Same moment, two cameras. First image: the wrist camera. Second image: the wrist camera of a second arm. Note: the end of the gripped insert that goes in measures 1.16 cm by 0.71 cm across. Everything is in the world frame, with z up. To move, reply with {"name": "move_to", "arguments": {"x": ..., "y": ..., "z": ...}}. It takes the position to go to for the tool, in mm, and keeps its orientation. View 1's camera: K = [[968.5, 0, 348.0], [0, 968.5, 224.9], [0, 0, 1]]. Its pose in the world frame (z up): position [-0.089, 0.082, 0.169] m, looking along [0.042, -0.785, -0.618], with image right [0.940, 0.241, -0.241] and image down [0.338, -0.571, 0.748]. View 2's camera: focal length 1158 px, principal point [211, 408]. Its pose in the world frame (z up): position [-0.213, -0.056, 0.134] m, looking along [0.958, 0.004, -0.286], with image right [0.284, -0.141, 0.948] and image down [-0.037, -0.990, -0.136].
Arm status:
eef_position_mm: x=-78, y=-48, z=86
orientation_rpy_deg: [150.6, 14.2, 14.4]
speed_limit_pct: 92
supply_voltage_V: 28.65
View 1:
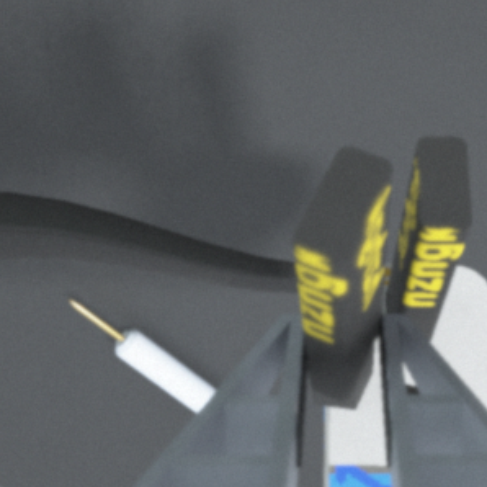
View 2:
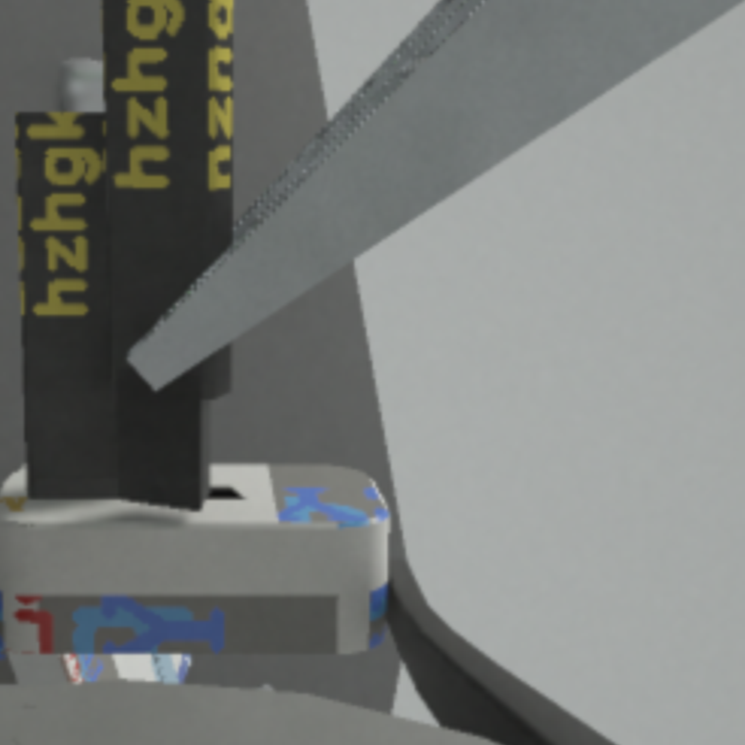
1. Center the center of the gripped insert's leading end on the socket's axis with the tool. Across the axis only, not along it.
{"name": "move_to", "arguments": {"x": -66, "y": -46, "z": 87}}
